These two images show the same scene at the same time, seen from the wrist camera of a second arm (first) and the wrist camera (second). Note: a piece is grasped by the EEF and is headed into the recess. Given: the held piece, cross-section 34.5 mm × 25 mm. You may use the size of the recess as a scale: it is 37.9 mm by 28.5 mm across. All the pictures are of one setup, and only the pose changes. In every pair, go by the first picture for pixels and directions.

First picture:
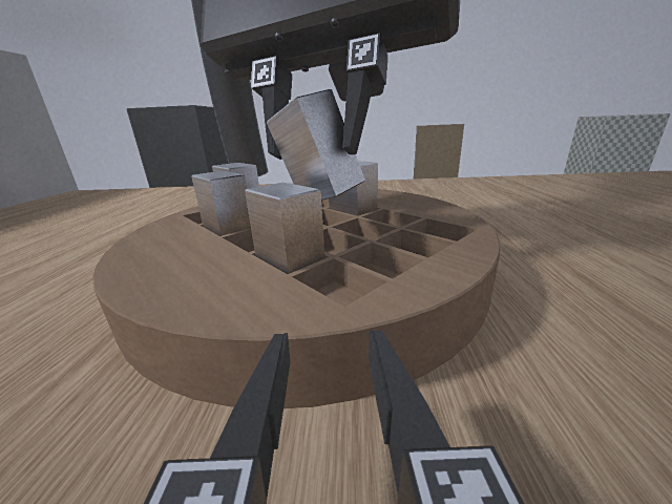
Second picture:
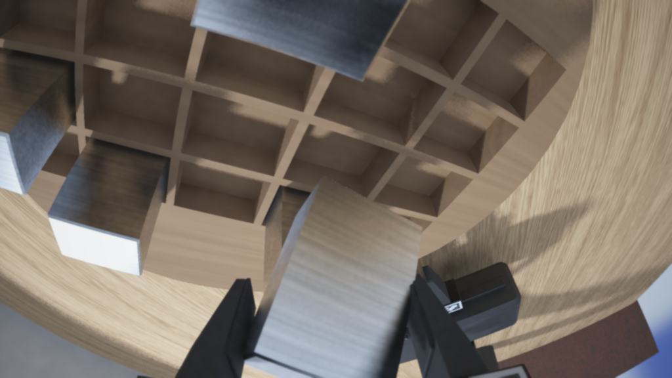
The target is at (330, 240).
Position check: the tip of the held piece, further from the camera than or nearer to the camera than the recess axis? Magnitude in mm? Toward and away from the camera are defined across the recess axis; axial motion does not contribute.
further, 2.3 mm

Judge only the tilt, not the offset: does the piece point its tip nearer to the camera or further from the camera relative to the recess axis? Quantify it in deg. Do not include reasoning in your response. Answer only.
nearer, 6 degrees

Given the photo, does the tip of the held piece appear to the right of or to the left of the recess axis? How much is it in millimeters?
right, 3.3 mm
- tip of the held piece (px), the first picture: (333, 193)
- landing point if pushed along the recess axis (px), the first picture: (335, 238)
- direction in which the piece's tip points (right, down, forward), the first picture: [0.38, 0.88, 0.29]

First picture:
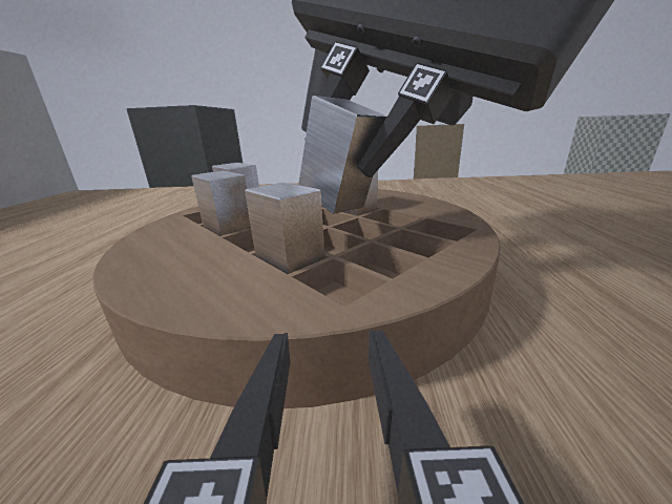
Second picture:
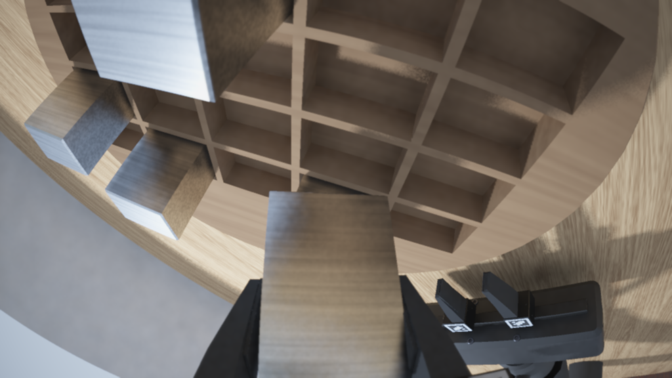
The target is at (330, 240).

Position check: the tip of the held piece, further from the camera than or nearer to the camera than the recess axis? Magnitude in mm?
further, 2.2 mm

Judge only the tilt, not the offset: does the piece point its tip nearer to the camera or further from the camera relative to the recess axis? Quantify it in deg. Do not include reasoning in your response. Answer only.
further, 12 degrees

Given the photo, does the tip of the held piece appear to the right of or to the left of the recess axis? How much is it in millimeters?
right, 1.4 mm
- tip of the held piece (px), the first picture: (330, 198)
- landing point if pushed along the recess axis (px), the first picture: (332, 238)
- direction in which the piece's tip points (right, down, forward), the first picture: [-0.21, 0.80, 0.56]

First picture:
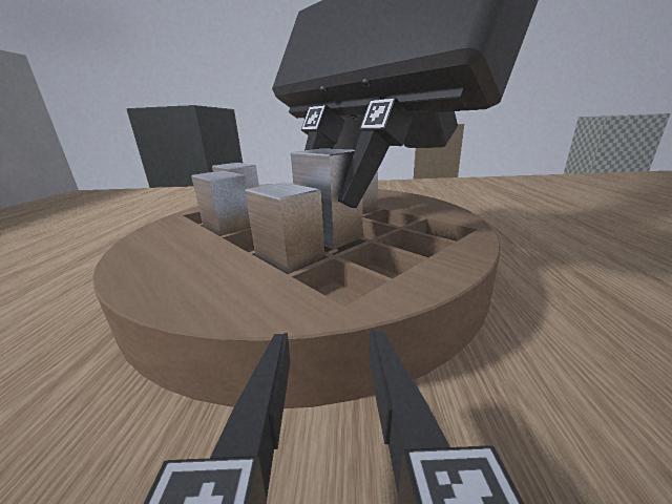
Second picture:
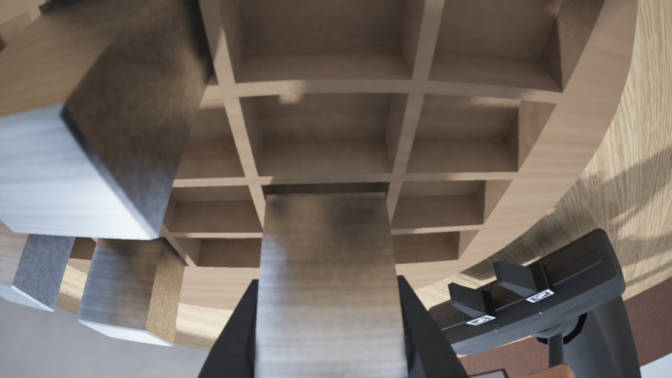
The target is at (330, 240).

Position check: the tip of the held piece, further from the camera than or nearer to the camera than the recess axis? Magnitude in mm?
0.0 mm

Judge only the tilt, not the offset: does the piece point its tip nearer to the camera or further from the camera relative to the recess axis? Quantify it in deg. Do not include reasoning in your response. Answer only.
0 degrees

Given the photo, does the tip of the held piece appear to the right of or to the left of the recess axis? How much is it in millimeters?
0.0 mm
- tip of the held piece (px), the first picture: (330, 237)
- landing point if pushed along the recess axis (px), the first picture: (330, 240)
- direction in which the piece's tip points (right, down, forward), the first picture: [0.04, 0.91, 0.40]

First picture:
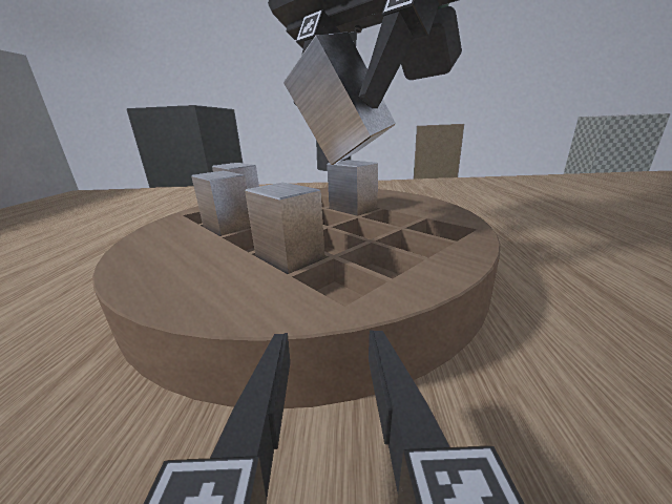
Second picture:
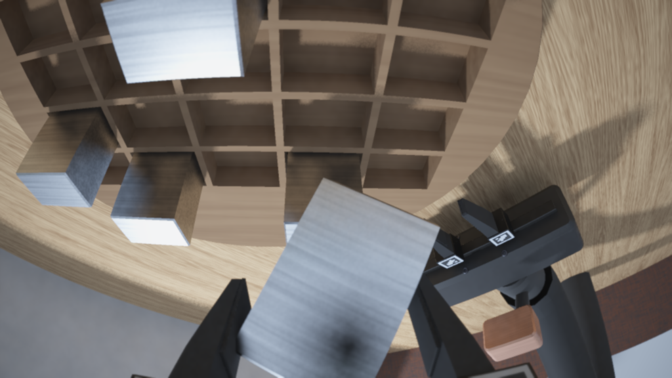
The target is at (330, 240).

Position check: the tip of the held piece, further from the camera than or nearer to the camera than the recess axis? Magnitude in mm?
further, 1.2 mm

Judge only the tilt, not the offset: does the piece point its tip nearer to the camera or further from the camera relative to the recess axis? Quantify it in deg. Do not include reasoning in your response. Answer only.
nearer, 11 degrees

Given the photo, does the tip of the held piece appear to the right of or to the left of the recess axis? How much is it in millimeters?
right, 21.3 mm
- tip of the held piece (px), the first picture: (362, 146)
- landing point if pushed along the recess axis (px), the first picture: (363, 238)
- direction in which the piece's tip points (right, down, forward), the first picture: [0.51, 0.84, 0.18]

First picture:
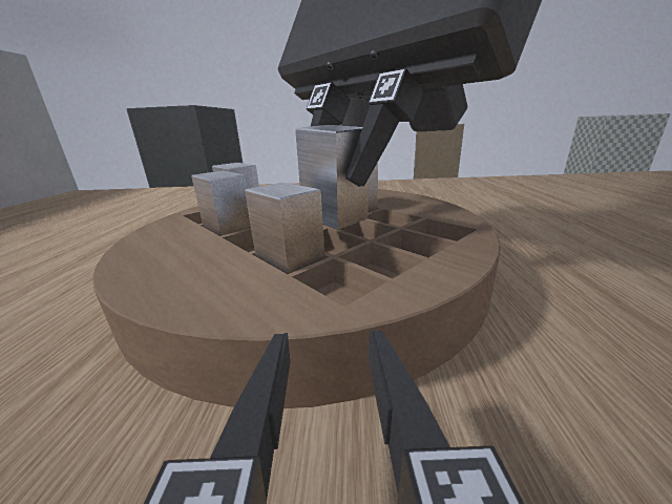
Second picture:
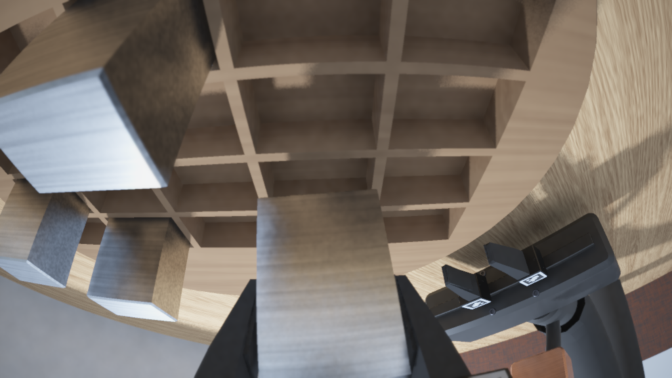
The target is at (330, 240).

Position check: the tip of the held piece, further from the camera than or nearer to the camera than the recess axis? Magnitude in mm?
further, 2.7 mm

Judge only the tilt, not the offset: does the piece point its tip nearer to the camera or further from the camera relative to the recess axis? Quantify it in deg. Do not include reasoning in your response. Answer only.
further, 4 degrees

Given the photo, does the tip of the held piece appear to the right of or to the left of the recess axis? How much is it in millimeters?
right, 3.2 mm
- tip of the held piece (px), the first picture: (334, 217)
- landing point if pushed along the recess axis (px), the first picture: (335, 238)
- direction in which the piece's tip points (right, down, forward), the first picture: [0.02, 0.88, 0.47]
